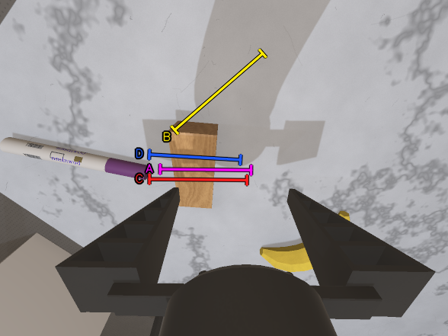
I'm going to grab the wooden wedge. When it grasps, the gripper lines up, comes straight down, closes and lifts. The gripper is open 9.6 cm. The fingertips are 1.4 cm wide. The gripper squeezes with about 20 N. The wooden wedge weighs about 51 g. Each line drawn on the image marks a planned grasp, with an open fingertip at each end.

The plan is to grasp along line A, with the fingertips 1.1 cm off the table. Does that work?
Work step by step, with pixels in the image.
Open fingertips: (160, 169) and (251, 170)
Way in: clear.
The fingers overlap it by 1.3 cm from their tips.
Width at the pads: 4.0 cm
Once gripped, the pads press on it head-on.
Weight: about 51 g
Center of mass: (195, 161), 1.0 cm horizontally from the middle of where it's gripped
The pads can hold that.
Answer: Yes.
